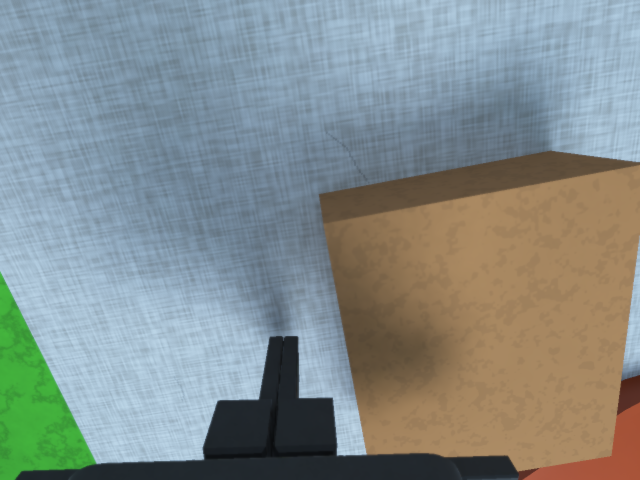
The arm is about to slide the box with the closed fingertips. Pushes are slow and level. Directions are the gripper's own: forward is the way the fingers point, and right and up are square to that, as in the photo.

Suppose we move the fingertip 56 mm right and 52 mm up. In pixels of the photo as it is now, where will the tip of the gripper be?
[437, 235]

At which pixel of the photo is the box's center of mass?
[462, 322]

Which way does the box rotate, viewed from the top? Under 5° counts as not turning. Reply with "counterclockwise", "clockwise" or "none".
clockwise

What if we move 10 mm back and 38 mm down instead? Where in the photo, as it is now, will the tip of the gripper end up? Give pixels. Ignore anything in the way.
[286, 452]

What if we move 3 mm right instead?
[291, 358]
